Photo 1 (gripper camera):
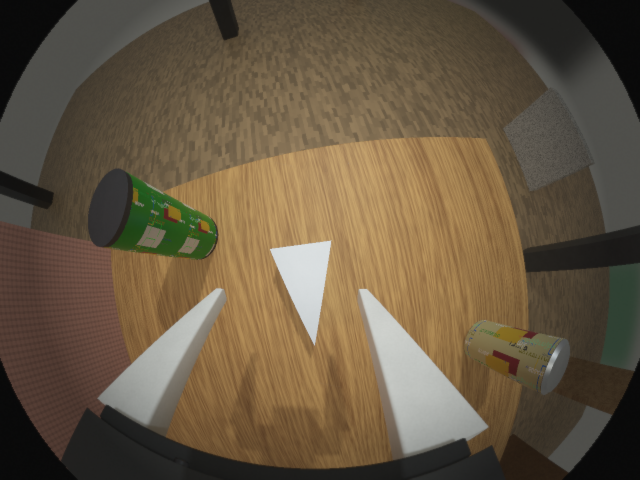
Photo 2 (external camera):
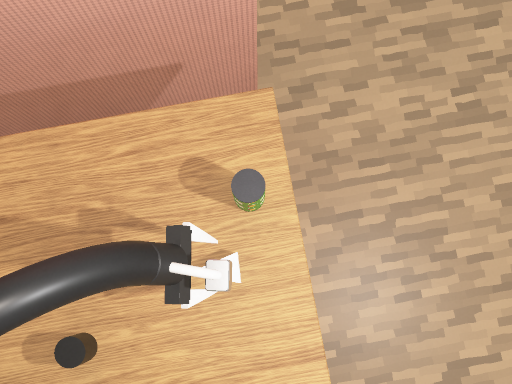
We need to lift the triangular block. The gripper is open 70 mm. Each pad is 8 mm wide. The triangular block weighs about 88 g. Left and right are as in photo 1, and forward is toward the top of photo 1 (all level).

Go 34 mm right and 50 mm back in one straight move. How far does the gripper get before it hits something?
All the way
